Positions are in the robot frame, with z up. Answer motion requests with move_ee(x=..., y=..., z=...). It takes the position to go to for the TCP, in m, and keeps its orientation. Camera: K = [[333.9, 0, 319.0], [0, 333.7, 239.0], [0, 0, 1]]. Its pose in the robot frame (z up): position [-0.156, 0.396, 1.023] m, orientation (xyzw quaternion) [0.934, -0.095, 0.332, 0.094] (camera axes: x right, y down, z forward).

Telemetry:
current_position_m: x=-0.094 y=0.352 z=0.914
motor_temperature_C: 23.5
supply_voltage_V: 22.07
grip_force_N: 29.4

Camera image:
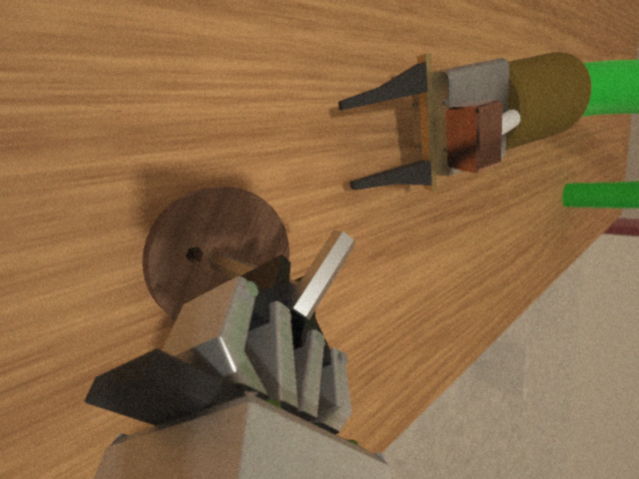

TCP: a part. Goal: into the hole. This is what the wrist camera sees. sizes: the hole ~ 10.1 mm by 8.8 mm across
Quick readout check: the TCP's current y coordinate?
0.352 m
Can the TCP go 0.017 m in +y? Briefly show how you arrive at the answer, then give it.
Now at x=-0.094 y=0.352 z=0.914
Move by x=0.000 y=0.017 z=0.000
x: -0.094 + 0.000 = -0.094
y: 0.352 + 0.017 = 0.369
z: 0.914 + 0.000 = 0.914
=> move_ee(x=-0.094, y=0.369, z=0.914)
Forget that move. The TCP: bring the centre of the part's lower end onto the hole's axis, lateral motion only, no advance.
move_ee(x=-0.097, y=0.352, z=0.914)
